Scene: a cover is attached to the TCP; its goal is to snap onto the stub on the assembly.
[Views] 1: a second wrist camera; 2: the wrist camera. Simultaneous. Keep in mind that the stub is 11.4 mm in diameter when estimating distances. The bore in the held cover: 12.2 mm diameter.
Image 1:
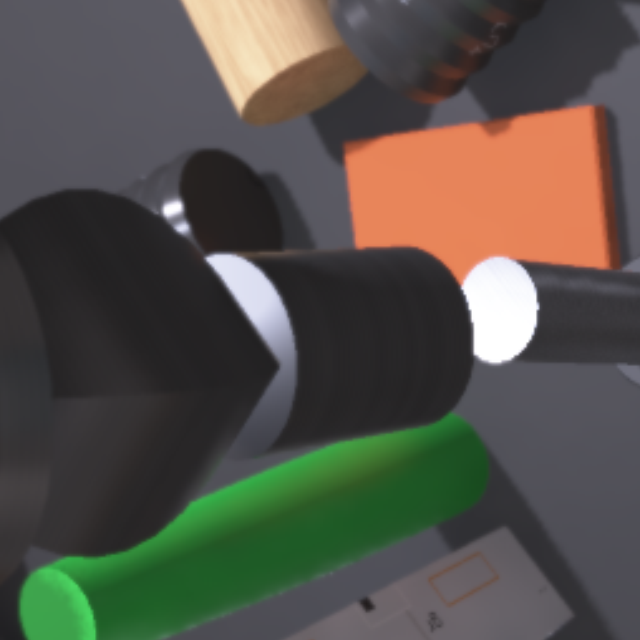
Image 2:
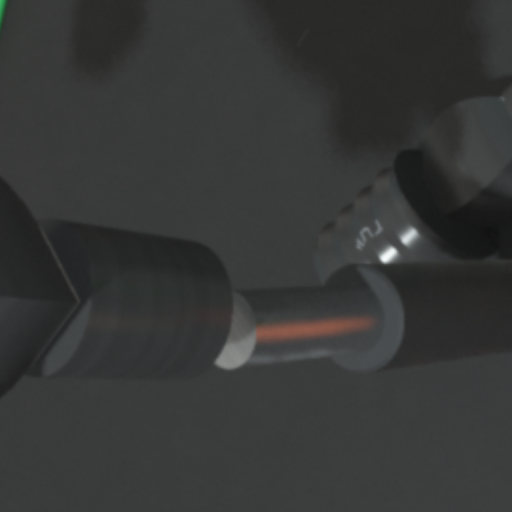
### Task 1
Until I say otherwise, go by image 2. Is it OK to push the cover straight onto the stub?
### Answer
No. Swing the cover's back end 6° down in the image, pivoting on its leading end. Shift the cover 3.1 mm down in the image and 2.7 mm farther from the camera. Then guide it straight on.
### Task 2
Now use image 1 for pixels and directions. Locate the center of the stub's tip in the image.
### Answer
(496, 309)
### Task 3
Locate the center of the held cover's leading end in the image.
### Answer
(408, 336)
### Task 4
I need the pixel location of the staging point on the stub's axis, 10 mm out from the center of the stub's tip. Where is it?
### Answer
(434, 305)
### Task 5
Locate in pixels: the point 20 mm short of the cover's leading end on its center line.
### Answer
(260, 354)
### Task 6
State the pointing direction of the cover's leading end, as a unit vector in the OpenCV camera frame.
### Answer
[0.68, -0.09, 0.73]
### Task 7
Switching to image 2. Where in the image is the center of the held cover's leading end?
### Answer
(183, 310)
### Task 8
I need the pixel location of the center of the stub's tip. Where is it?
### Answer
(227, 329)
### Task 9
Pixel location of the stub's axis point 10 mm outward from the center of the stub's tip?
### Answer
(177, 333)
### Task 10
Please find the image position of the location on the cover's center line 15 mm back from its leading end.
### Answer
(98, 302)
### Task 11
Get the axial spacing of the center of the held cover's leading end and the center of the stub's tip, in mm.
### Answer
11.2
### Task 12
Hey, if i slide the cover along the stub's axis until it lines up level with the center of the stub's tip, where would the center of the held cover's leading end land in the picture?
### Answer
(239, 306)
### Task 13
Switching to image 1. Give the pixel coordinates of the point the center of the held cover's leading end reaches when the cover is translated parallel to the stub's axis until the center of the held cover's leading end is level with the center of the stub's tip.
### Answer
(479, 339)
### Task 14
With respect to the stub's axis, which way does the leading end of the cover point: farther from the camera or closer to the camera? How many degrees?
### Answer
0°
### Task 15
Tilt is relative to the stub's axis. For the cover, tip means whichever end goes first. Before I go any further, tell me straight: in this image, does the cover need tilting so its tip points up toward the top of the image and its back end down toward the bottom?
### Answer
No
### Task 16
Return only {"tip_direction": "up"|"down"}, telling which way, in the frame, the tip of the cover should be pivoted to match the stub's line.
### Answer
{"tip_direction": "down"}
